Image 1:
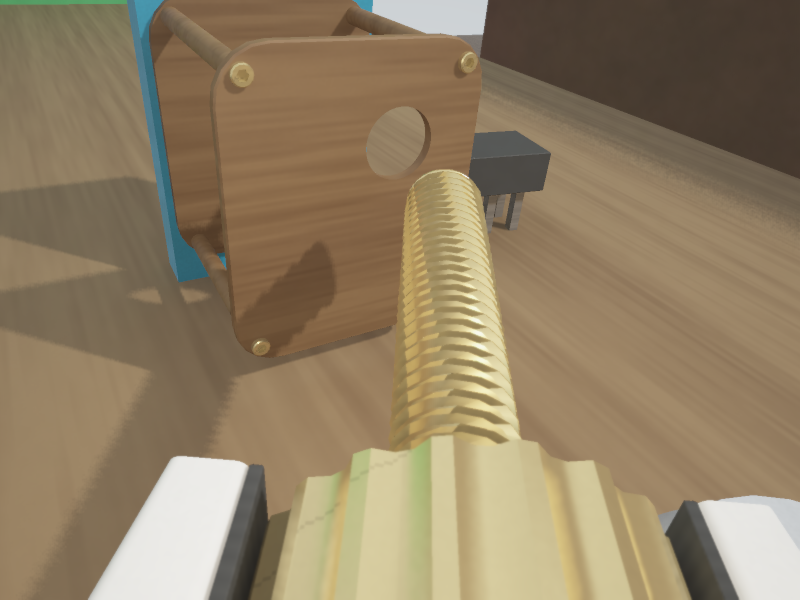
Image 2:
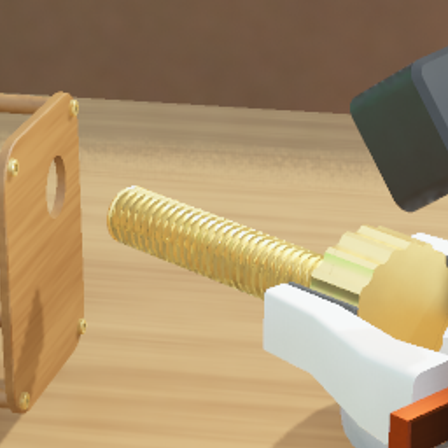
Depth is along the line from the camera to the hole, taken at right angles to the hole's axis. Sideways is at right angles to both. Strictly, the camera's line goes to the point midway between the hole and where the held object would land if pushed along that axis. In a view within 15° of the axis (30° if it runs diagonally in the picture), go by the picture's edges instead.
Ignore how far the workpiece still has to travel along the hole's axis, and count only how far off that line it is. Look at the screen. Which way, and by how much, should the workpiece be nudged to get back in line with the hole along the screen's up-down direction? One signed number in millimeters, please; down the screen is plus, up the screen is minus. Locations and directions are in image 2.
-5.6 mm
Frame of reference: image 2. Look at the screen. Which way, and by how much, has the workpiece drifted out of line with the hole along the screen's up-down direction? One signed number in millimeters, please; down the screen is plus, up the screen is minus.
+5.6 mm
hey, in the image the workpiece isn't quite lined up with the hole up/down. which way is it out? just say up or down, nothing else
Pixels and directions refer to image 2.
down
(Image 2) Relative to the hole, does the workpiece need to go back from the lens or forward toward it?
Forward toward the lens, 2.1 mm.
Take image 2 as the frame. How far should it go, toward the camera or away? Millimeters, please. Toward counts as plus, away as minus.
+2.1 mm
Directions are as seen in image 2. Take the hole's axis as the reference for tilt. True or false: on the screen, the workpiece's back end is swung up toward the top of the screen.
False
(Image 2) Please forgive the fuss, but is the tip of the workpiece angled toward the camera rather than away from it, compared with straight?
No
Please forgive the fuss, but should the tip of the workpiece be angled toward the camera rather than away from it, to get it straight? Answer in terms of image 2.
Yes
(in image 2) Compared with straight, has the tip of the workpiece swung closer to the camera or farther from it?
farther
